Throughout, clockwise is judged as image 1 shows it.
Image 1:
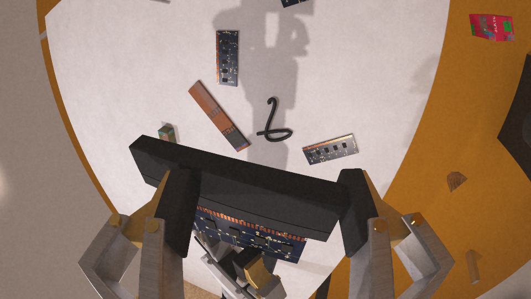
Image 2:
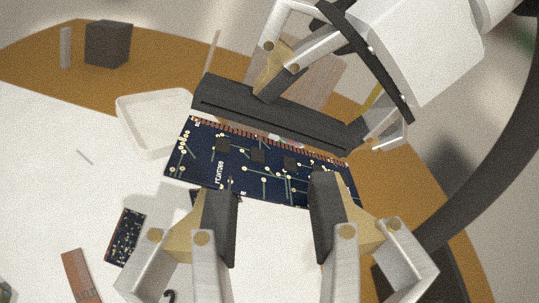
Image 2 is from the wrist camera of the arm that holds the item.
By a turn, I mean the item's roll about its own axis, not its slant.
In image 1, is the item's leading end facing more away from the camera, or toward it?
Toward

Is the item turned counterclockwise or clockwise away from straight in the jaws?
Counterclockwise
